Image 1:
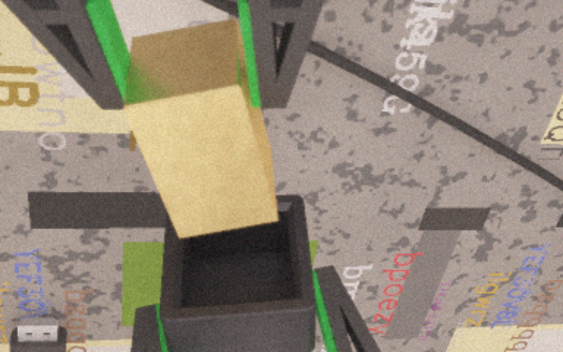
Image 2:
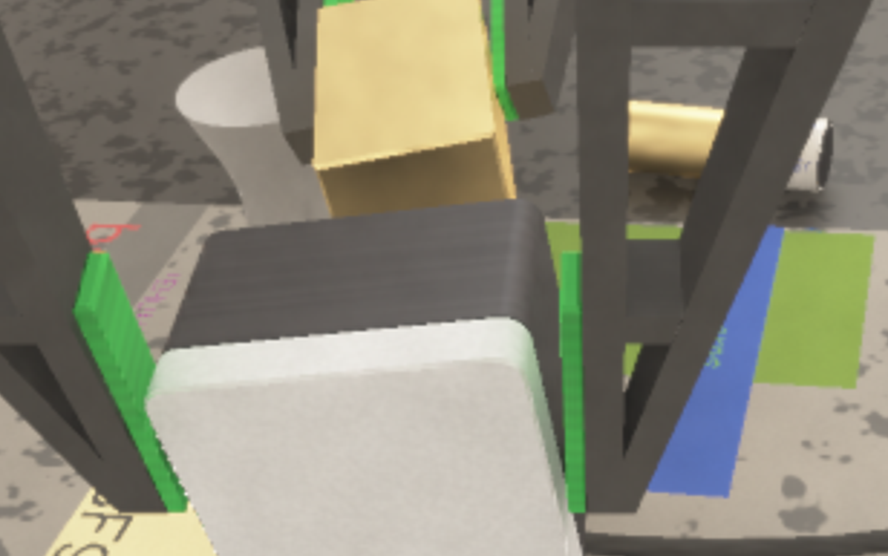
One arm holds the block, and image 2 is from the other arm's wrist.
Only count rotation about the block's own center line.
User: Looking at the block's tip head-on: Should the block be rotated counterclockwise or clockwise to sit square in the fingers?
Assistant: Counterclockwise
